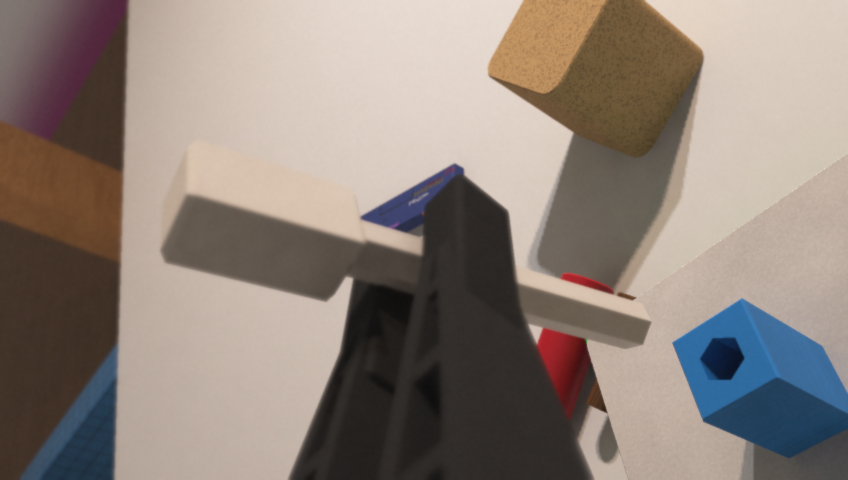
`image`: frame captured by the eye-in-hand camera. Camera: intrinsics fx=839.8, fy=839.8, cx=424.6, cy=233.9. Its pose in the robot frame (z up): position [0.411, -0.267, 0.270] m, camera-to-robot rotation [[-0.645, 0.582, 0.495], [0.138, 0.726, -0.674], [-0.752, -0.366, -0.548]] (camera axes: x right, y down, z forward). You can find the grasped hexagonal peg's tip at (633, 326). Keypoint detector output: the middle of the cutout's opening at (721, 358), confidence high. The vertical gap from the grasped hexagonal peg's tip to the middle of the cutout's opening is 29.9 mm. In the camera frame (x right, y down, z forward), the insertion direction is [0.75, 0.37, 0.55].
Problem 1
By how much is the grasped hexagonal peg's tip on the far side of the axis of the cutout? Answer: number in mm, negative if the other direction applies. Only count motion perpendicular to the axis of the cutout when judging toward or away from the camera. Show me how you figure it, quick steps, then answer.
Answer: Tip at (633, 326), cutout at (721, 358)
Gap along the axis ≈ 29.9 mm
Pushed straight in, it lands at (728, 373)
Its miss has a component of 12.6 px nearer to the camera
Scale that way ≈ 4.46 px/mm
Offset = 12.6 / 4.46 = 2.8 mm
Answer: -2.8

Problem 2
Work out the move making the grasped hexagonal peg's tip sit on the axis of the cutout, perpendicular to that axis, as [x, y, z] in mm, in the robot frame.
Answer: [0.0, -3.5, 0.0]

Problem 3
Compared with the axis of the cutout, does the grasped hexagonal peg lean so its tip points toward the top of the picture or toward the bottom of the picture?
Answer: up

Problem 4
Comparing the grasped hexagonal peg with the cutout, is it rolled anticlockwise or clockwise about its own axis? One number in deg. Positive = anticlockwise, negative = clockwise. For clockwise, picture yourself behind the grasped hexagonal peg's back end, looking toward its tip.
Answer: +7

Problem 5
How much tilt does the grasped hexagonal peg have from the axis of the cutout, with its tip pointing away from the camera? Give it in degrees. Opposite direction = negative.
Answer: -6

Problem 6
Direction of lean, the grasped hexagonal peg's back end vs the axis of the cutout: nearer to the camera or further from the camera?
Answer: further

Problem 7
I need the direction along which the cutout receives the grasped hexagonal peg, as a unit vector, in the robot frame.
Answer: [0.00, 0.00, -1.00]

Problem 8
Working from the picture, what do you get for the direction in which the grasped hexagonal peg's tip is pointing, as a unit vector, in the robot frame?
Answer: [-0.17, 0.00, -0.98]

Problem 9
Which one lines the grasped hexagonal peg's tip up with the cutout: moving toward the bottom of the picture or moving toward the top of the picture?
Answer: up

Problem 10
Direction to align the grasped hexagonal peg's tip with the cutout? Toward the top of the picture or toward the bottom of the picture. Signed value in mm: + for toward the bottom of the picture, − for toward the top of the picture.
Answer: -2.0

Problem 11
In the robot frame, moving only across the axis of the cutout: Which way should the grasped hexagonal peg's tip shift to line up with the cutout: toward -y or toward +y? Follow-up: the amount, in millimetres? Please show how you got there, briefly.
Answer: Move toward the bottom of the picture ≈ -2.0 mm, along [0.82, 0.57, 0.00]
Move further from the camera ≈ 2.8 mm, along [0.57, -0.82, 0.00]
y: -2.0 × 0.57 + 2.8 × -0.82 = -3.4 mm
Answer: 3.4 mm -y
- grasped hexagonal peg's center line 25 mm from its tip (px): (519, 294)
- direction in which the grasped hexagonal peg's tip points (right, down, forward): [0.85, 0.26, 0.46]
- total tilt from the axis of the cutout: 10°
